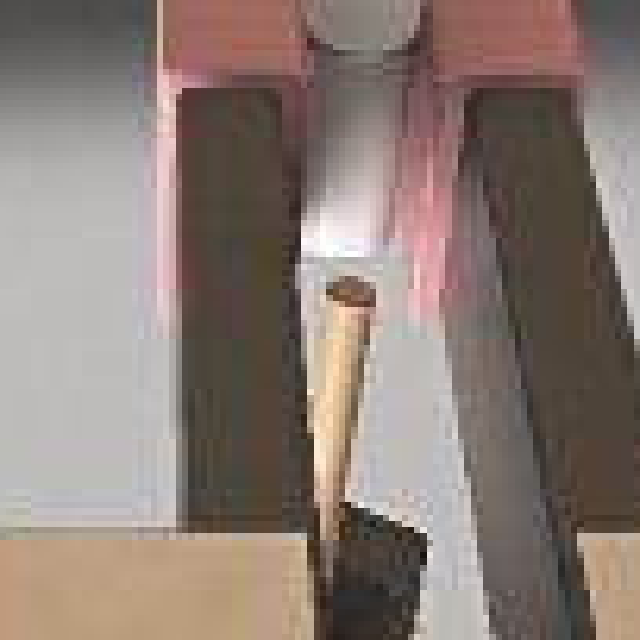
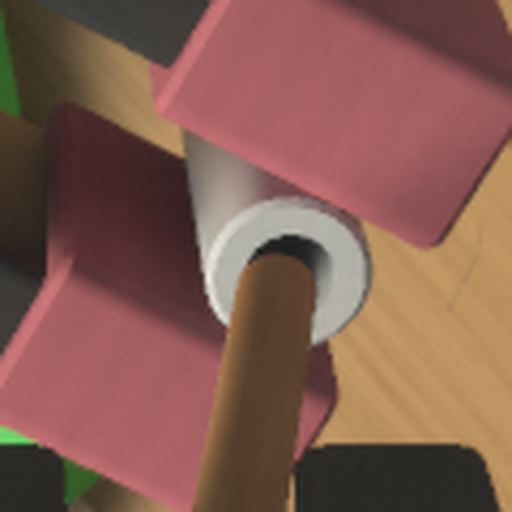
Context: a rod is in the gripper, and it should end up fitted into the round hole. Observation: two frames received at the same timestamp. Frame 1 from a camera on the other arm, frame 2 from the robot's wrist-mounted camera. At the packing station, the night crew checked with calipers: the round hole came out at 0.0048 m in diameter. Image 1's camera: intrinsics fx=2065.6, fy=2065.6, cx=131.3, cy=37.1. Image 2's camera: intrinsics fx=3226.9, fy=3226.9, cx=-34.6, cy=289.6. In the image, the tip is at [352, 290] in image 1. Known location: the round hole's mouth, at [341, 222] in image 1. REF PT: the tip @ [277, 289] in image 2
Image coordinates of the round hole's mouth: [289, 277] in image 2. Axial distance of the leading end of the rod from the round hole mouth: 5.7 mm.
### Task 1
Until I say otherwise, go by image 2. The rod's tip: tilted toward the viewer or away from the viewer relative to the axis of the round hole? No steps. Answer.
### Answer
Away
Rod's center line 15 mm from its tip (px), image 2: [255, 419]
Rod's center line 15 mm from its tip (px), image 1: [330, 428]
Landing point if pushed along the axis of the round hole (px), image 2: [267, 243]
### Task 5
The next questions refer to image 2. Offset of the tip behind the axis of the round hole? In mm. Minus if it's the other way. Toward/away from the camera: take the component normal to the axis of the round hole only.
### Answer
-2.1
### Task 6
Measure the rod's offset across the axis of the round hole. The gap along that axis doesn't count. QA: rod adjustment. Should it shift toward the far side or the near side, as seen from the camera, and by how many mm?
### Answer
Far side, 2.1 mm
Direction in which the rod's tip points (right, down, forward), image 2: [0.15, -0.39, 0.91]
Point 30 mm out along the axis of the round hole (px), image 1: [318, 460]
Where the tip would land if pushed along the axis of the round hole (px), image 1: [357, 240]
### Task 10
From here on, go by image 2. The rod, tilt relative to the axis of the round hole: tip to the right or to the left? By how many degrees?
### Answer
8° right
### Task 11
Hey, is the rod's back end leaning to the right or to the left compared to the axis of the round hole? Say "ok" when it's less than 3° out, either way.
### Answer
Left
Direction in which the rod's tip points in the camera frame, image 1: [0.06, -0.85, -0.53]
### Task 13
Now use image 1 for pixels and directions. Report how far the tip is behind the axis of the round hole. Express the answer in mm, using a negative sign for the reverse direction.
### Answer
-1.8
